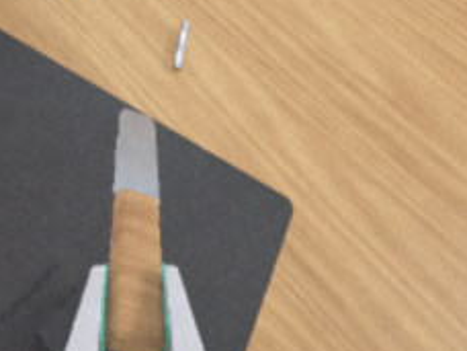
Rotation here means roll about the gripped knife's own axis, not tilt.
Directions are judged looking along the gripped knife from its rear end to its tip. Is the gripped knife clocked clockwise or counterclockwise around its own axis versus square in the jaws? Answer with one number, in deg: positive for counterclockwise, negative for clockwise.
-19.9
